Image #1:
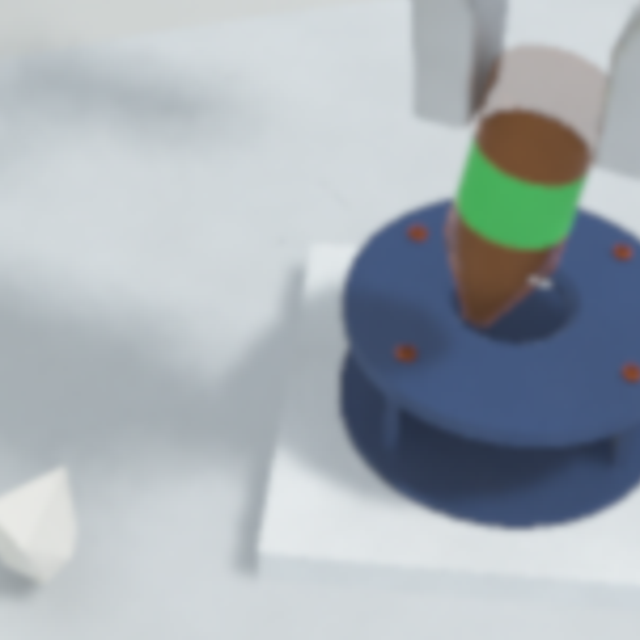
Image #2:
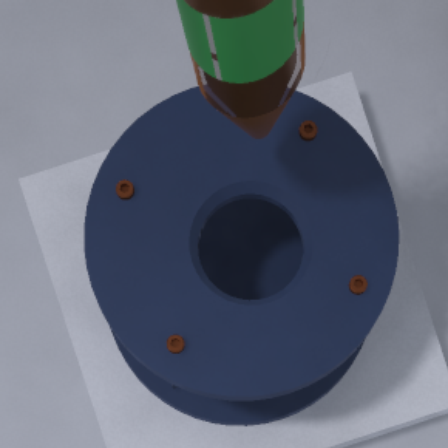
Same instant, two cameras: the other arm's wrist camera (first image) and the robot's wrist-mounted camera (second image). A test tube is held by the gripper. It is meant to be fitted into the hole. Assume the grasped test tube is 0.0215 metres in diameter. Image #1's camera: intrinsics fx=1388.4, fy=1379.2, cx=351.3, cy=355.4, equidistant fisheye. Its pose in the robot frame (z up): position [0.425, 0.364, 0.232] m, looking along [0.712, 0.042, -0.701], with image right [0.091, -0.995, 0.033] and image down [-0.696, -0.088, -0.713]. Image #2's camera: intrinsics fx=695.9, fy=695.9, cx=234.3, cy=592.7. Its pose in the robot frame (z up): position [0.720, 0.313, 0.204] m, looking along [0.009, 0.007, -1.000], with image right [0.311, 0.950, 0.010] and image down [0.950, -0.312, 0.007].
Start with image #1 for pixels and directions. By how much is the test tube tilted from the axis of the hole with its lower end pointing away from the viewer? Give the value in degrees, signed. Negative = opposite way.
+2
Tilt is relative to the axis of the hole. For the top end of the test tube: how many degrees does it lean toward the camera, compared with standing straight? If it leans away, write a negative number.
+2°
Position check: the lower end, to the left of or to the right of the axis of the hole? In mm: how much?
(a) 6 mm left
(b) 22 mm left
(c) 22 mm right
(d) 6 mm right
a
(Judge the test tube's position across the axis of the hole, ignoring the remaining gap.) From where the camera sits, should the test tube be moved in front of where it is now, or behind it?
behind
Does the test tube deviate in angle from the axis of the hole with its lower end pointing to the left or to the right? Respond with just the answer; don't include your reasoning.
left
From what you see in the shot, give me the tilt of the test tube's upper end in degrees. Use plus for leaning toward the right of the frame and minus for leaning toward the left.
8°
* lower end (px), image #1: (477, 316)
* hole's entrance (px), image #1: (511, 296)
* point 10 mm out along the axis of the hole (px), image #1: (517, 260)
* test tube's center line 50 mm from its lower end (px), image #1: (543, 116)
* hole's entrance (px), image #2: (251, 243)
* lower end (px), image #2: (259, 126)
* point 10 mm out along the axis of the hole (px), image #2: (252, 220)
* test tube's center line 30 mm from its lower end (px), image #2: (243, 17)
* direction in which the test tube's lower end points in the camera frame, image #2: [0.13, -0.01, 0.99]
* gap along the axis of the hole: 11 mm
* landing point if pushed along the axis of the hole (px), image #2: (257, 156)
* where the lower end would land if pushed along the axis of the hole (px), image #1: (472, 355)
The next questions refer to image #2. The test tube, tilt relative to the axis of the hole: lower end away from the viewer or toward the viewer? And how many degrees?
away, 1 deg
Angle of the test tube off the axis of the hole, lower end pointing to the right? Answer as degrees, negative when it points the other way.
+8
